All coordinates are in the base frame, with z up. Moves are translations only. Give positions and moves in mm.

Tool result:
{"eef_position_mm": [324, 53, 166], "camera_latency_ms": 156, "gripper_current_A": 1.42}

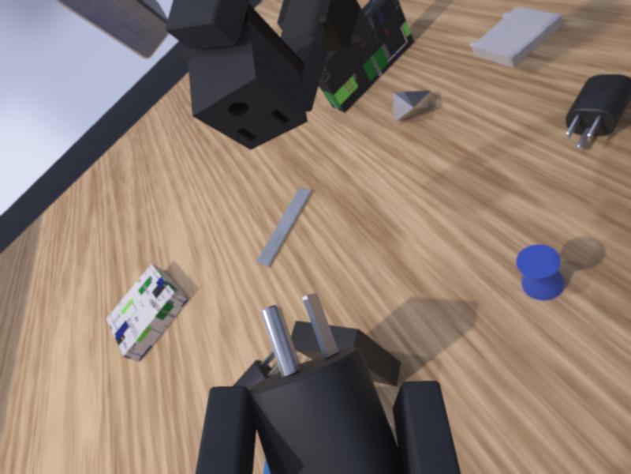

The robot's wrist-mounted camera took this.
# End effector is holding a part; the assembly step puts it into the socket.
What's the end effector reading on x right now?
324 mm
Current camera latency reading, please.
156 ms
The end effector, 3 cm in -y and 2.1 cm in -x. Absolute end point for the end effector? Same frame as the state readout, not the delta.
[303, 23, 166]
